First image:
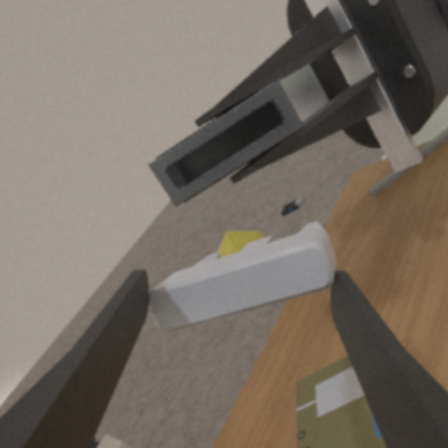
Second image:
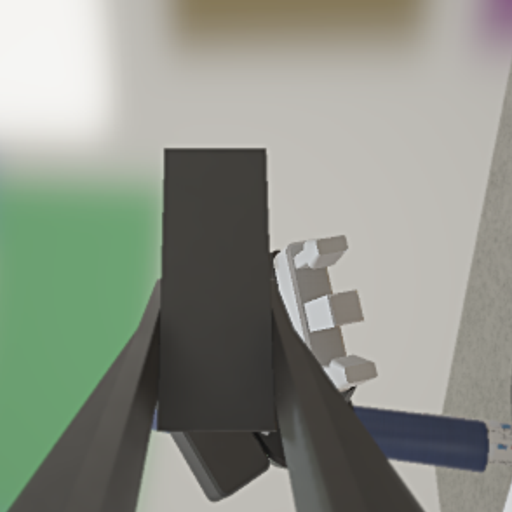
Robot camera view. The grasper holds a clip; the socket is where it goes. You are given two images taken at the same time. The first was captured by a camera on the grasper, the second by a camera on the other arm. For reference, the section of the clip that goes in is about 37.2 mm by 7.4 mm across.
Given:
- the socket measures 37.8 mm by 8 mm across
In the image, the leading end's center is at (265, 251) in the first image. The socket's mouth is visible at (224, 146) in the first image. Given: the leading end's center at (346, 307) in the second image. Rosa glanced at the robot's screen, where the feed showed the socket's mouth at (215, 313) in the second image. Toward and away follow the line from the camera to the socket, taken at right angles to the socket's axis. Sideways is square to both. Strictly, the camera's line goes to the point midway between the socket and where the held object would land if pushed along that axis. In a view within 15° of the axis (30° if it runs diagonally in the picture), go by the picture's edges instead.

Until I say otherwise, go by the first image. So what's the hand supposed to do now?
Tilt the clip's back end 10 degrees right, pivoting on its leading end. Roll it 12 degrees counterclockwise, as seen from its back end. Shift the clip 12.0 mm left and 28.0 mm up in the image. Then guide it straight in.

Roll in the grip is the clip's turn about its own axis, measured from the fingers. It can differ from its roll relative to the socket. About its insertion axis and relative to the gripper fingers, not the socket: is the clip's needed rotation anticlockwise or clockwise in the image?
clockwise

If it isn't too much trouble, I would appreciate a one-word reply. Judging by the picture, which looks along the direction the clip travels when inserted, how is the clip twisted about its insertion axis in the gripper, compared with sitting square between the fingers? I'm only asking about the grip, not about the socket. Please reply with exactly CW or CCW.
CCW

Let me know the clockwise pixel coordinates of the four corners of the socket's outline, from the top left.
(163, 168), (273, 97), (287, 122), (178, 192)

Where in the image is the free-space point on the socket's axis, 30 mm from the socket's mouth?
(215, 152)

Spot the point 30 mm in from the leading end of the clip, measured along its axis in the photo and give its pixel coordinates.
(242, 281)

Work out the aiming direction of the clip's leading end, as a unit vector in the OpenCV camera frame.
[0.21, -0.28, 0.94]

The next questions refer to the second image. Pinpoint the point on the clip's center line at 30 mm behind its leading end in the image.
(309, 318)

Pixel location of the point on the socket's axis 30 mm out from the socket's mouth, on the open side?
(214, 340)

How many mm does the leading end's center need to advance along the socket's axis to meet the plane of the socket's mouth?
13.4 mm

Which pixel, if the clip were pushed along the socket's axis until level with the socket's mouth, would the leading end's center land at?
(361, 292)

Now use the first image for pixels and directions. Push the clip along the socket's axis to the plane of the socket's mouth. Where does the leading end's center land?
(264, 240)
